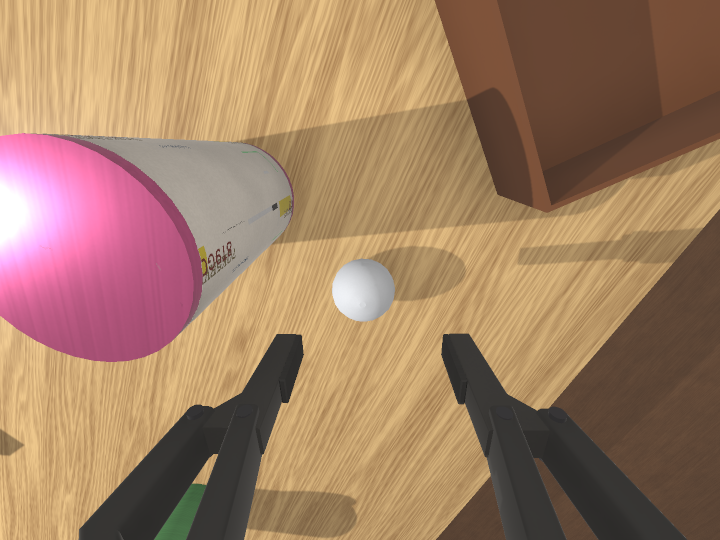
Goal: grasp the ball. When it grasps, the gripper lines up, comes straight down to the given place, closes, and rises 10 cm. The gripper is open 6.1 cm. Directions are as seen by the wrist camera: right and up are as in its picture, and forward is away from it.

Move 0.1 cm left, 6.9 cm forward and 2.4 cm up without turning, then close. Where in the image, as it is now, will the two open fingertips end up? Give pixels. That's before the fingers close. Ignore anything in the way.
(320, 284) and (412, 283)

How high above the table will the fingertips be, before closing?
1.3 cm

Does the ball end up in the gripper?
Yes.

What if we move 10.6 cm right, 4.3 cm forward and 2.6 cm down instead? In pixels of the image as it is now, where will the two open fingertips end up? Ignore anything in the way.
(498, 370) and (606, 371)

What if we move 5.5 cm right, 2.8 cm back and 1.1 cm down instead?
(444, 394) and (623, 395)

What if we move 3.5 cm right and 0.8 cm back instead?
(382, 349) and (532, 349)

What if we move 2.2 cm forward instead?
(310, 334) and (430, 333)
